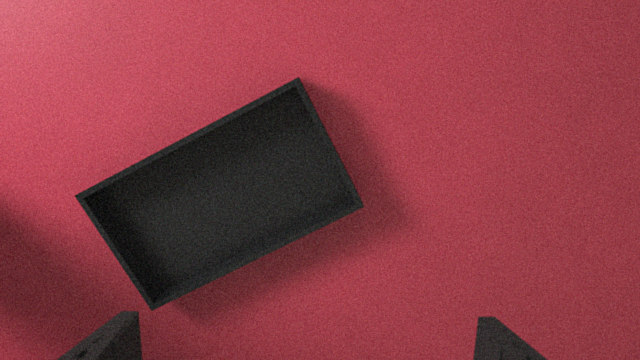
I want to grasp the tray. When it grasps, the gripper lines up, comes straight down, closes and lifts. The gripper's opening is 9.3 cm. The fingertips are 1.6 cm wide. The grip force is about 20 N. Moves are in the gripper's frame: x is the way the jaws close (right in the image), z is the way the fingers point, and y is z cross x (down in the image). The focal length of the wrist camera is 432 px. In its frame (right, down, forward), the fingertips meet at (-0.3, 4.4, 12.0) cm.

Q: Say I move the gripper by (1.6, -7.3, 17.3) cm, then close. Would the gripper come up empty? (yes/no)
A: yes

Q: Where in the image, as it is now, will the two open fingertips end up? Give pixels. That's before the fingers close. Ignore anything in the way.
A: (265, 74) and (413, 77)

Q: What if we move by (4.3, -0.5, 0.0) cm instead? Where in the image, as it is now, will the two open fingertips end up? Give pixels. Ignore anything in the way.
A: (296, 322) and (629, 327)

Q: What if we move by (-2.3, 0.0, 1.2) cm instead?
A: (81, 312) and (387, 316)

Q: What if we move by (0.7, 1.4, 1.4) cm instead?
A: (184, 349) and (476, 353)

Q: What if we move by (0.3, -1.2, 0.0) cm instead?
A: (147, 297) and (489, 303)

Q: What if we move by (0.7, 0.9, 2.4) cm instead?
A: (191, 318) and (466, 322)

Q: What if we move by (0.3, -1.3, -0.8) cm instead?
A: (138, 310) and (504, 315)
